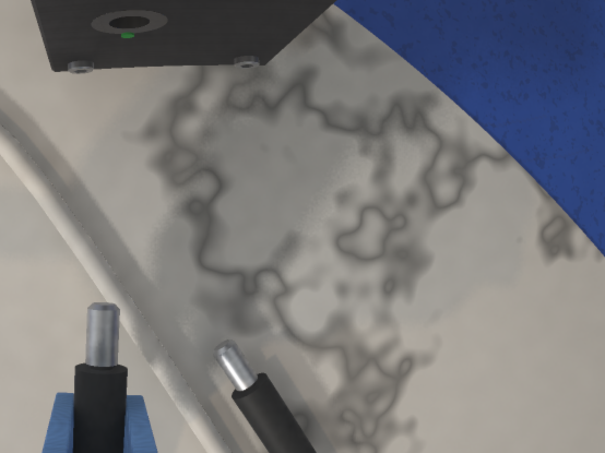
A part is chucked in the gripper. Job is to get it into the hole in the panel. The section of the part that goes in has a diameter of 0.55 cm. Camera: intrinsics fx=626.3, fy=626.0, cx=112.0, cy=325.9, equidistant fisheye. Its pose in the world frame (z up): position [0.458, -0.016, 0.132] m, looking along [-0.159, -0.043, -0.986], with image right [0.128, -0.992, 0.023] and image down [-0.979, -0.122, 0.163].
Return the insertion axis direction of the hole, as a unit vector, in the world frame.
[0.98, 0.19, 0.00]
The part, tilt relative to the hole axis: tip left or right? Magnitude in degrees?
right, 6°
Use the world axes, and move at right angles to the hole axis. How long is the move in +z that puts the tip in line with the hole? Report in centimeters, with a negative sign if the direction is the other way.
1.58
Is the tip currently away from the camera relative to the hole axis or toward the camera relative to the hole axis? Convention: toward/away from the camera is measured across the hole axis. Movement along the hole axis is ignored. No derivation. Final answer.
away
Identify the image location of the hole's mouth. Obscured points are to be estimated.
(129, 22)
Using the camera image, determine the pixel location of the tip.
(103, 303)
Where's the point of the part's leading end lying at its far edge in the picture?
(104, 302)
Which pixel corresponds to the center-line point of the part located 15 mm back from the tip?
(100, 390)
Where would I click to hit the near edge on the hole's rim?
(129, 15)
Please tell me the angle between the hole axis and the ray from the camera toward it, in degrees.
72°
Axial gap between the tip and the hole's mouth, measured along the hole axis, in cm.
4.24 cm
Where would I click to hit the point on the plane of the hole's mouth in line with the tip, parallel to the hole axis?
(88, 53)
